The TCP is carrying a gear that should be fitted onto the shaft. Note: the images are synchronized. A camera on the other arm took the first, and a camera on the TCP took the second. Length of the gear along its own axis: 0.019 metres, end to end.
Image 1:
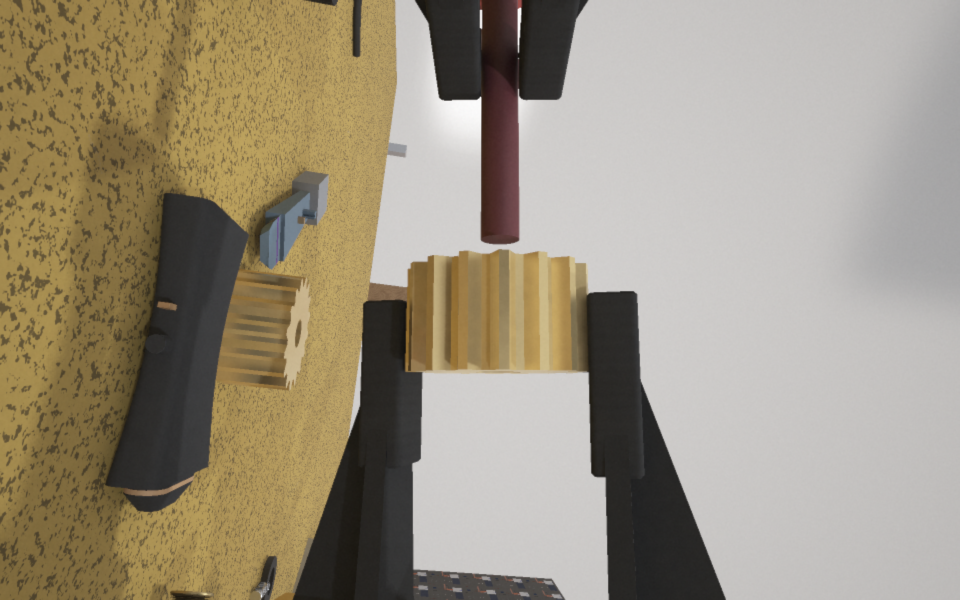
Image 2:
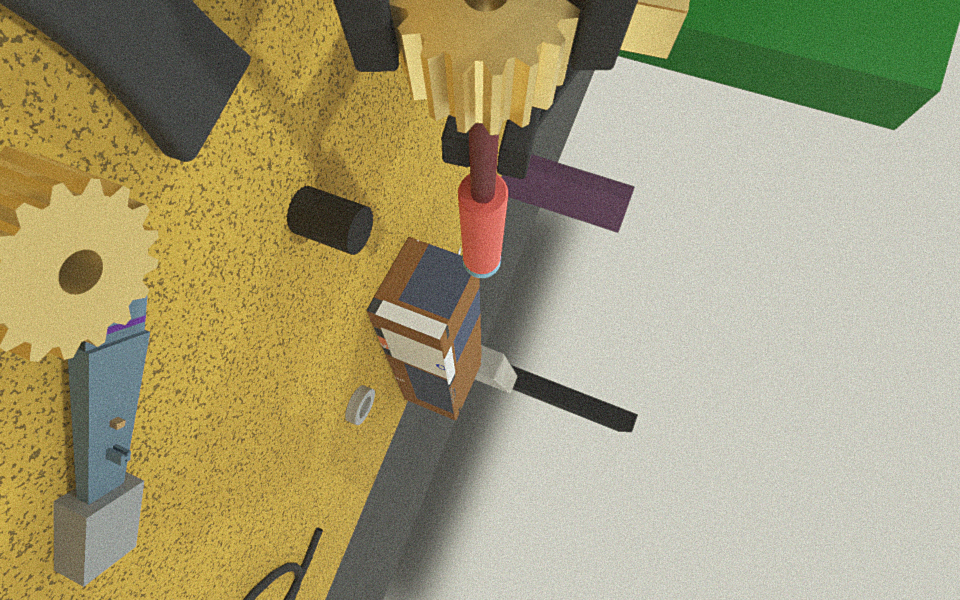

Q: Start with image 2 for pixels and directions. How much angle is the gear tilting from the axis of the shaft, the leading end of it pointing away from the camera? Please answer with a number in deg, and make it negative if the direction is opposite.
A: 0
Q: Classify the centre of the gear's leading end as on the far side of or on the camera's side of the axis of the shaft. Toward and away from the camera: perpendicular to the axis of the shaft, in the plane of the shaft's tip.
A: Far side
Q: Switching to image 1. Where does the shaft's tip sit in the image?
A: (500, 239)
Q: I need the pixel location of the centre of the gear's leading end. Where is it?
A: (497, 270)
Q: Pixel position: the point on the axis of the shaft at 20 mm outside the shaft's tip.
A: (500, 344)
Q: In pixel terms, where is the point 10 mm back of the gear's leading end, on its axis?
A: (497, 323)
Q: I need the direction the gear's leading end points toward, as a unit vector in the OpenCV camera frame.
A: [0.00, -0.99, 0.15]
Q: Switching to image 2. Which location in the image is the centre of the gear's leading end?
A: (484, 61)
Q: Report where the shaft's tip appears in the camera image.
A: (484, 88)
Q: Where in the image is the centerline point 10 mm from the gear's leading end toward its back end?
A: (485, 27)
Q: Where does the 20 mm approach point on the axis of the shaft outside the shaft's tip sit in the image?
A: (485, 22)
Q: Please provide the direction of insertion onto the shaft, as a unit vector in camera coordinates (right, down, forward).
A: [0.00, 0.24, 0.97]
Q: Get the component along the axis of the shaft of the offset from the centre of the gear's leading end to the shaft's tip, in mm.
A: 6.4 mm
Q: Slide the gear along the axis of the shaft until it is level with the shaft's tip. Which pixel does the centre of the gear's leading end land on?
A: (484, 81)
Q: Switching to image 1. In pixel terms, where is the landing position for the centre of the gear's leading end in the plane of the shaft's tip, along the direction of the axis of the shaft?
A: (497, 237)
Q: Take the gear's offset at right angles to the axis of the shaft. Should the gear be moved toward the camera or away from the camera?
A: away from the camera
